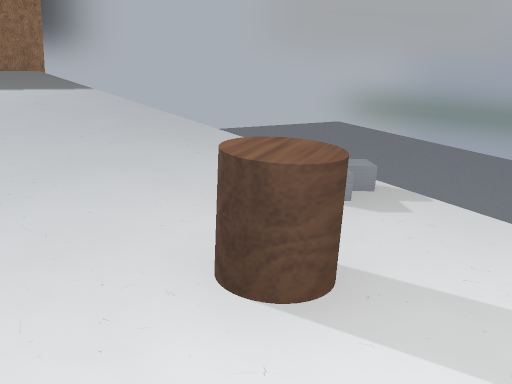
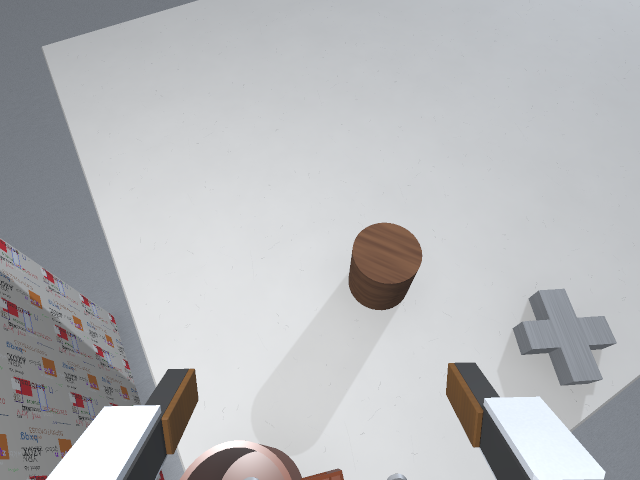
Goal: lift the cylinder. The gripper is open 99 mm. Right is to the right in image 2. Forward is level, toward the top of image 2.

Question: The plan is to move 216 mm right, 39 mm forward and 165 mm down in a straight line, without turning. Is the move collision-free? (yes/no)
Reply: yes
